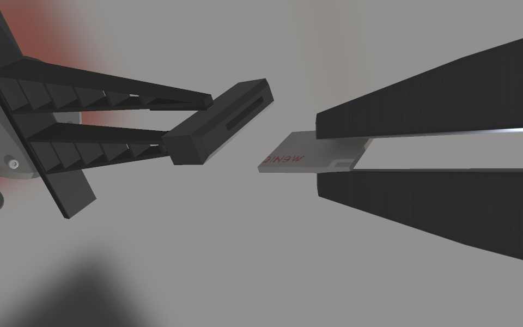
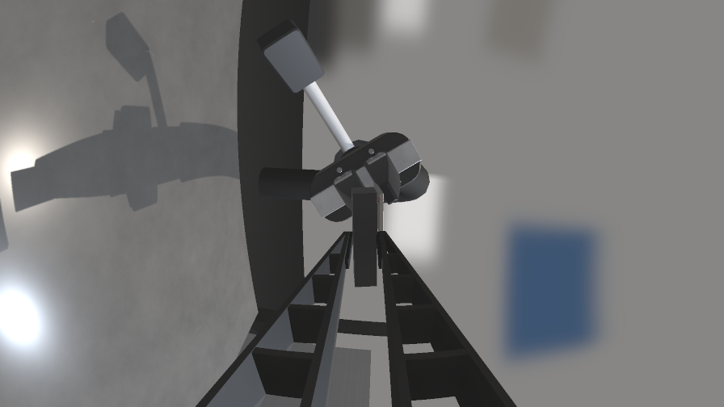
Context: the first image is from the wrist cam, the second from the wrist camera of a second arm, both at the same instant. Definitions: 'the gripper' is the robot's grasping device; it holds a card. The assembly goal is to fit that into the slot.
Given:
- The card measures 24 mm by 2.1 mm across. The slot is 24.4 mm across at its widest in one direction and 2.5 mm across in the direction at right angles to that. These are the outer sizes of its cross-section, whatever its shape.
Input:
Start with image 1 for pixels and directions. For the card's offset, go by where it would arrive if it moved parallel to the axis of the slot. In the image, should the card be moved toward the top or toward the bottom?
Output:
Top
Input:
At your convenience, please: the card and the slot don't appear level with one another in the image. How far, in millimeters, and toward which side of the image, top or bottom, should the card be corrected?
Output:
Toward the top, 14.1 mm
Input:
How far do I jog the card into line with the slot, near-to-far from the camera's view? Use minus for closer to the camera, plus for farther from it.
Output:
+1.9 mm
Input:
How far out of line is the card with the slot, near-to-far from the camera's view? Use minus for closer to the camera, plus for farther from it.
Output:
-1.9 mm
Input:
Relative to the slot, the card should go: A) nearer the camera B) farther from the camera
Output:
B
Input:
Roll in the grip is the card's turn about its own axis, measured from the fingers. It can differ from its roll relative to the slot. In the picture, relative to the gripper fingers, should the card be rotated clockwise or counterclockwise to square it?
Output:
It should be rotated clockwise.
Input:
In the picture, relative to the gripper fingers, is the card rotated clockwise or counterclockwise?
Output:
It's rotated counterclockwise.
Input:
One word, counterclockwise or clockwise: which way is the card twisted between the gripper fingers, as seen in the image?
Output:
counterclockwise
